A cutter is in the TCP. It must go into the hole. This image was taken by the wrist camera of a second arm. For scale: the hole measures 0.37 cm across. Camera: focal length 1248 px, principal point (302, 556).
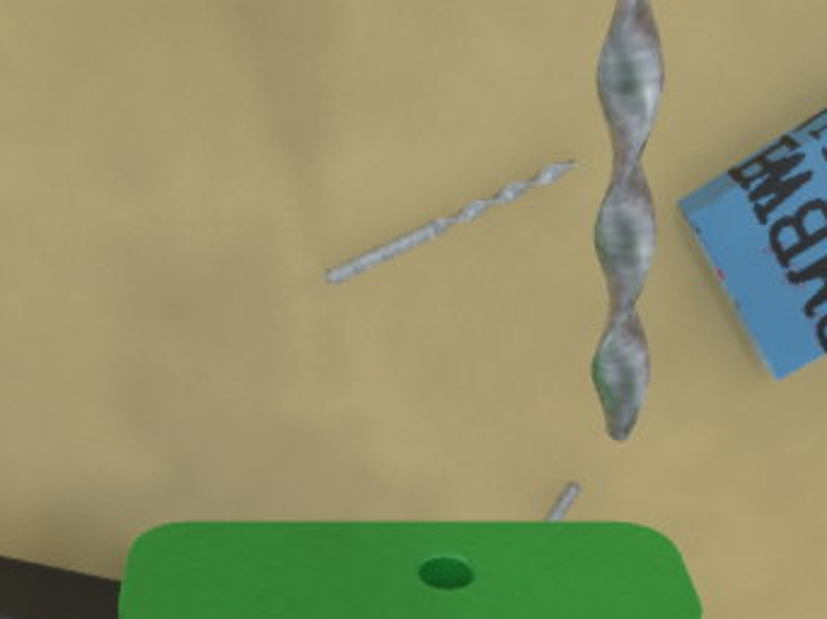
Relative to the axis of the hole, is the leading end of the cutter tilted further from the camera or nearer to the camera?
further

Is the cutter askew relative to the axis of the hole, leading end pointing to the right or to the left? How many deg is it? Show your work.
Leading end at (618, 426)
20 mm back along its center line: (628, 104)
If it were straight, that would be at (674, 100)
The difference has a component of 45.5 px to the left
At about 19.3 px/mm, that's 45.5 / 19.3 = 2.4 mm
Its back end leans asin(2.4 / 20) = 7° that way, so its leading end points to the right
=> right, 7°

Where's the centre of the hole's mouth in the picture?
(446, 570)

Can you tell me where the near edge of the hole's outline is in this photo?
(442, 586)

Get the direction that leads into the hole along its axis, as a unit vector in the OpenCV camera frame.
[0.00, 0.81, 0.59]

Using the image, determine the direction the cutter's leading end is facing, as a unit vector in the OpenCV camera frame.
[0.12, 0.80, 0.59]

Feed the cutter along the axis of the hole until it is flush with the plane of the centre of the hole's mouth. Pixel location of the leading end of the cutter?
(593, 570)
